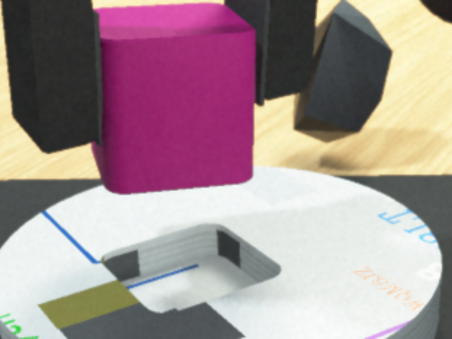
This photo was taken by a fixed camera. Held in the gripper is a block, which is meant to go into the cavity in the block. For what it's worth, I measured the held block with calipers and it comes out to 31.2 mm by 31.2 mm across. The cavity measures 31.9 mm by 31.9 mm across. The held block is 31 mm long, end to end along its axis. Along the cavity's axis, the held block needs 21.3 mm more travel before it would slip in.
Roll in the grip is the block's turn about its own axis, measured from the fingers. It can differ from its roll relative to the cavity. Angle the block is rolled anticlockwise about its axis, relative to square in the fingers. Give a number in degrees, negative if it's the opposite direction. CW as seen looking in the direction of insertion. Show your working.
Across its bottom, its midline runs from [99, 169] to [236, 157]
Square in the fingers, that would run from [105, 176] to [229, 151]
So it's rolled about 17° clockwise
Answer: -17
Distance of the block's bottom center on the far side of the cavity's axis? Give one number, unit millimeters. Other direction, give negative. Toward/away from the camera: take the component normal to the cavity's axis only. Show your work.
Bottom at [169, 163], cavity at [189, 263]
Gap along the axis ≈ 21.3 mm
Pushed straight in, it lands at [176, 250]
Its miss has a component of 14.1 px further from the camera
Scale that way ≈ 2.11 px/mm
Offset = 14.1 / 2.11 = 6.7 mm
Answer: +6.7
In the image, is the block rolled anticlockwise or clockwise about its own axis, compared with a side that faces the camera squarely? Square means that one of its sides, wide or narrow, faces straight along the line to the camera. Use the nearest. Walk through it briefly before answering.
Across its bottom, its midline runs from [99, 169] to [236, 157]
Square to the camera, that would run from [99, 165] to [238, 162]
So it's rolled about 10° anticlockwise
Answer: Anticlockwise
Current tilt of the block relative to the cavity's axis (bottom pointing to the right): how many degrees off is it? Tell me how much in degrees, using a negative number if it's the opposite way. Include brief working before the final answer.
Bottom at [169, 163]
30 mm back along its center line: [166, 25]
If it were straight, that would be at [158, 26]
The difference has a component of 7.6 px to the right
At about 4.93 px/mm, that's 7.6 / 4.93 = 1.5 mm
Its rear end leans asin(1.5 / 30) = 3° that way, so its bottom points to the left
Answer: -3
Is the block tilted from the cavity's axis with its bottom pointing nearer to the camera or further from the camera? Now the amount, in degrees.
1° nearer
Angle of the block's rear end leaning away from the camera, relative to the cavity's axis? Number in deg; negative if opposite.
+1
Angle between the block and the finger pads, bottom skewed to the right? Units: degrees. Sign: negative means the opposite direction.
-3
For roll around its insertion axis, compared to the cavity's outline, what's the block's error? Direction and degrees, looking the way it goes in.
Clockwise 17°
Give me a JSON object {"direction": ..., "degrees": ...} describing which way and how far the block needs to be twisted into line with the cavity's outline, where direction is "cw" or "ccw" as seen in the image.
{"direction": "ccw", "degrees": 17}
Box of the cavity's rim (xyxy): [93, 219, 290, 317]
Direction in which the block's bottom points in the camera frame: [0.00, 0.92, 0.40]
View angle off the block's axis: 69°
